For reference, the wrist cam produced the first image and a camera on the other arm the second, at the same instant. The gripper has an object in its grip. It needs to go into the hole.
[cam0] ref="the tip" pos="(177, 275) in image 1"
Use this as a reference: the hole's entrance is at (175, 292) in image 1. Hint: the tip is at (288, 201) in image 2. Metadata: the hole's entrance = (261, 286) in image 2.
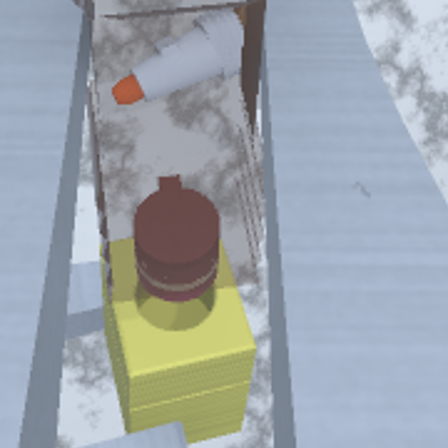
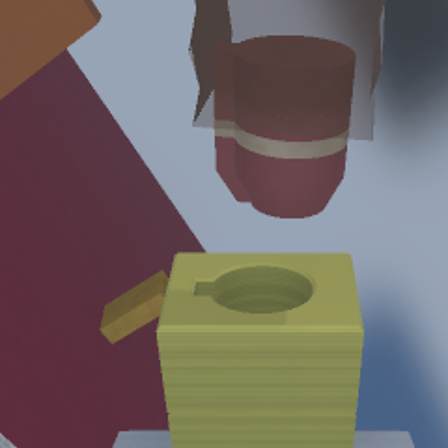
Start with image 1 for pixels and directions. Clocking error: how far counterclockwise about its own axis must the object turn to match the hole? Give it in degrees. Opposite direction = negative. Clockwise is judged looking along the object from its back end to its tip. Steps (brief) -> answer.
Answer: Across its tip, its midline runs from (149, 279) to (205, 271)
Matched to the hole, that would run from (149, 282) to (204, 269)
So it's rolled about 6° clockwise
=> 6

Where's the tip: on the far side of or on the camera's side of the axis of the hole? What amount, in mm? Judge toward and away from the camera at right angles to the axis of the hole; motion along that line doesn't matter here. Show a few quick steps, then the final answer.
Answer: Image 1: tip at (177, 275), hole at (175, 292)
Image 2: tip at (288, 201), hole at (261, 286)
Let g be the gap along the axis, d the offset away from image 1's camera, and s the offset to the right in image 1
s ≈ 0.2 mm
In image 1 it looks 1.7 mm out along the axis: 0.5 g + 0.87 d = 1.7
In image 2 it looks 6.7 mm out along the axis: 0.89 g + 0.14 d + 0.43 s = 6.7
Solving: g = 7.8 mm, d = -2.5 mm
=> camera's side, 2.5 mm

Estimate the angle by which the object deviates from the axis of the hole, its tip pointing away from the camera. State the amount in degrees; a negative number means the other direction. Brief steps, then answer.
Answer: Tip at (177, 275)
30 mm back along its center line: (174, 105)
If it were straight, that would be at (186, 93)
The difference has a component of 12.4 px towards the camera
At about 8.8 px/mm, that's 12.4 / 8.8 = 1.4 mm
Its back end leans asin(1.4 / 30) = 3° that way, so its tip points away from the camera
=> 3

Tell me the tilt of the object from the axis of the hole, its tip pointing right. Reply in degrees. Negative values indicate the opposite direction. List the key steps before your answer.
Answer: Tip at (177, 275)
30 mm back along its center line: (174, 105)
If it were straight, that would be at (186, 93)
The difference has a component of 11.7 px left
At about 11.67 px/mm, that's 11.7 / 11.67 = 1.0 mm
Its back end leans asin(1.0 / 30) = 2° that way, so its tip points right
=> 2

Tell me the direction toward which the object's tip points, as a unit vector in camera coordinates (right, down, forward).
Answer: [-0.01, 0.66, 0.75]

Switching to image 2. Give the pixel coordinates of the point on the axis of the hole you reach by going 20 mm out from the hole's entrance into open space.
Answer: (256, 24)

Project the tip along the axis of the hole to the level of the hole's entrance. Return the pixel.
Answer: (287, 289)

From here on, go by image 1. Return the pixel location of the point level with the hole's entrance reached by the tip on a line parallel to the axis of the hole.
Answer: (175, 310)

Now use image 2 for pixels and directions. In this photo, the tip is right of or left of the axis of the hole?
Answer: right
